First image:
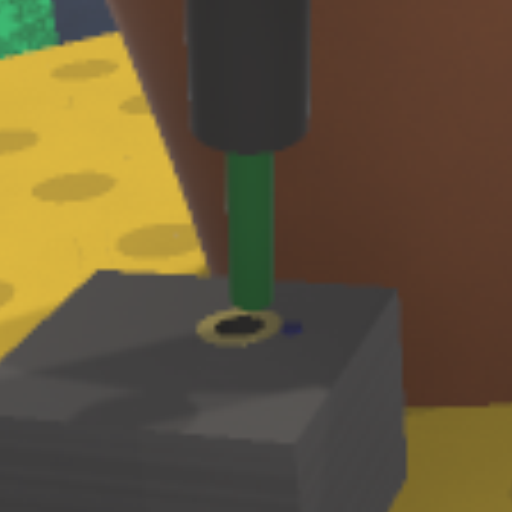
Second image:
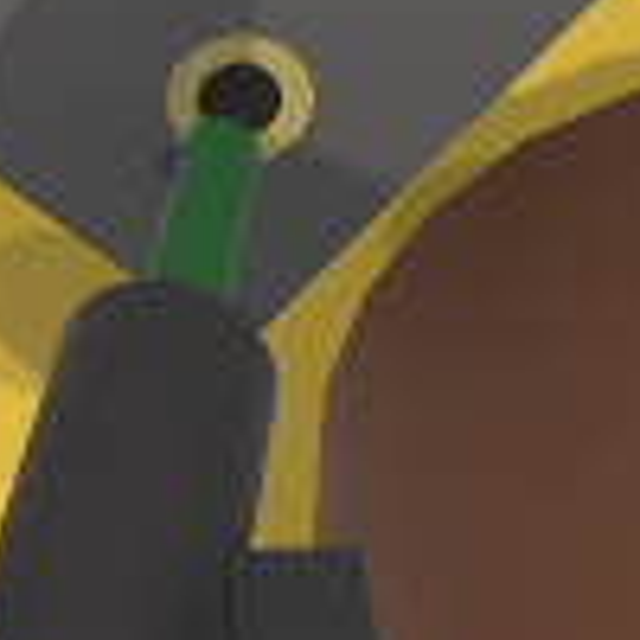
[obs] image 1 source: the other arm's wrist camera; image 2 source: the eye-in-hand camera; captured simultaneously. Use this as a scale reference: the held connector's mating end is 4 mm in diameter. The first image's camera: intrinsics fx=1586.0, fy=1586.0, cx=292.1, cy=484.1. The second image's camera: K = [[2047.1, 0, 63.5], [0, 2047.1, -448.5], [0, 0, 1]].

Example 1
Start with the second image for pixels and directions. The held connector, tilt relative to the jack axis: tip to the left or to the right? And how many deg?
right, 12°

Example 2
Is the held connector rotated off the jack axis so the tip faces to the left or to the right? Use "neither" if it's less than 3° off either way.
right

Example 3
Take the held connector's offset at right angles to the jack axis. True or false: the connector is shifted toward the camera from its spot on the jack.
False

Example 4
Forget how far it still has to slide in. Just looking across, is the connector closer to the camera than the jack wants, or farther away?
farther away
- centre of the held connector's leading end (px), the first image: [251, 303]
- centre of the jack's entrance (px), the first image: [239, 326]
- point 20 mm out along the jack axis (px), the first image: [216, 112]
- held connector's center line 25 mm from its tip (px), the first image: [248, 45]
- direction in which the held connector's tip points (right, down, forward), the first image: [-0.01, 0.75, 0.66]
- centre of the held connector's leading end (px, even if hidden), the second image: [223, 143]
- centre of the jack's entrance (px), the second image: [239, 99]
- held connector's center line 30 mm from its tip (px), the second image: [115, 582]
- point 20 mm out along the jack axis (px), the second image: [276, 348]
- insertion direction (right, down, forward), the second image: [0.00, -0.29, 0.96]
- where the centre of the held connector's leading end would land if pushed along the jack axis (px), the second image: [219, 117]
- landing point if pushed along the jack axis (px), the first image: [254, 328]

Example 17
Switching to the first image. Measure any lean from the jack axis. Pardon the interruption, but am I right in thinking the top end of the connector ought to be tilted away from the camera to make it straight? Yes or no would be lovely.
Yes

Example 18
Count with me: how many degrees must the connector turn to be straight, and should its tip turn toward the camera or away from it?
12 degrees, toward the camera.
